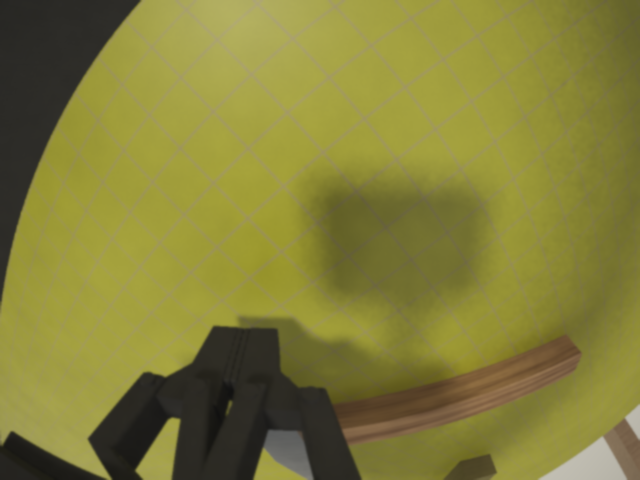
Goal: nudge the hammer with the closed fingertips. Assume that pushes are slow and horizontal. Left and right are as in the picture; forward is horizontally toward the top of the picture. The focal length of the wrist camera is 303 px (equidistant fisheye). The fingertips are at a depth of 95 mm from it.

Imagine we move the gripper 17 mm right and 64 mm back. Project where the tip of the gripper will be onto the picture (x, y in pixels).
[304, 434]

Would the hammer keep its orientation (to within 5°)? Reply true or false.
true

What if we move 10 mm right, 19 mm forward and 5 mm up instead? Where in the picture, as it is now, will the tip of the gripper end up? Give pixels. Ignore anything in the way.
[267, 302]

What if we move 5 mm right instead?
[260, 339]
